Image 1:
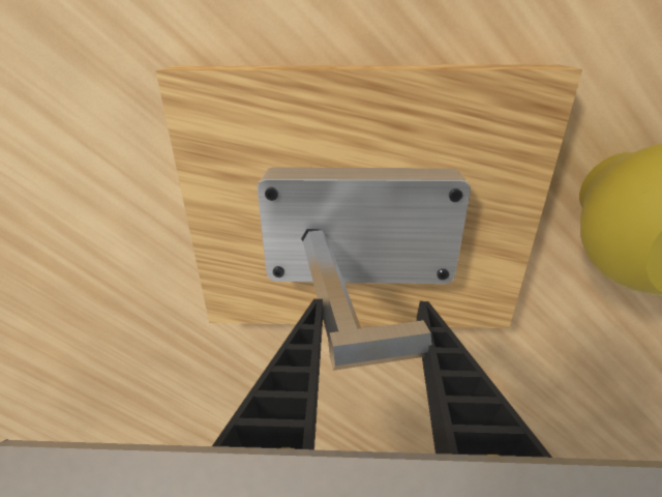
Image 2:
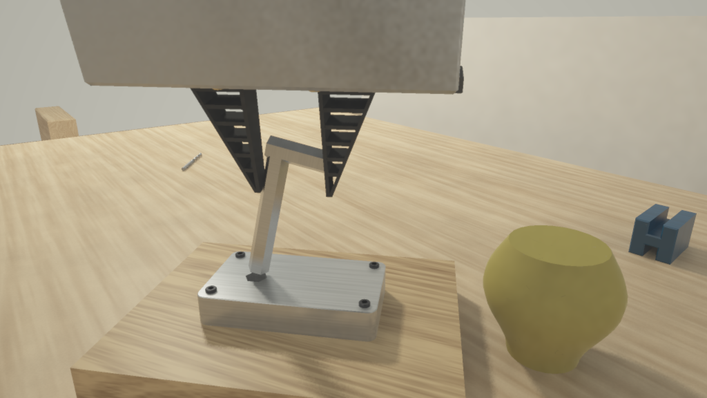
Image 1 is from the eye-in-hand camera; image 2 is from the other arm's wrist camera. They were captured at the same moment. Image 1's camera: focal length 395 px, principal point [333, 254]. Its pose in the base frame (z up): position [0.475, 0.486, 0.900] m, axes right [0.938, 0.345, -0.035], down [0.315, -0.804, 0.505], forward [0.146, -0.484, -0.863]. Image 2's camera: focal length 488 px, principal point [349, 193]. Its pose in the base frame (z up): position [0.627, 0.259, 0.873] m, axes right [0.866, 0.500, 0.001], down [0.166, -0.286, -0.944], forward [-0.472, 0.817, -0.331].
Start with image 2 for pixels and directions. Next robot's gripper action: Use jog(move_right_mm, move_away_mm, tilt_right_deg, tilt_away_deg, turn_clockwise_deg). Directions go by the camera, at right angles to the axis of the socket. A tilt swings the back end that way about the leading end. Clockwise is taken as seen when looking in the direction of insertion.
jog(-1.1, -0.8, -12, 6, 0)

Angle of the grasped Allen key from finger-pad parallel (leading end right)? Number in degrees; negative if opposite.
-13
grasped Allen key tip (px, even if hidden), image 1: [315, 240]
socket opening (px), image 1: [314, 238]
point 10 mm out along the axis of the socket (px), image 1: [311, 251]
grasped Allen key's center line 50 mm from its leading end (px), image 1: [342, 324]
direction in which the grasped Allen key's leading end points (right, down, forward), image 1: [-0.19, -0.51, 0.84]
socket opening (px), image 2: [256, 276]
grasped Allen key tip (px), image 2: [258, 269]
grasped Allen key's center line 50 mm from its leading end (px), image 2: [276, 170]
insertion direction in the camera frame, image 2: [0.00, 0.94, 0.33]
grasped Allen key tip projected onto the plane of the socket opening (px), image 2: [258, 275]
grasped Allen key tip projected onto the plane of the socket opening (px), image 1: [315, 236]
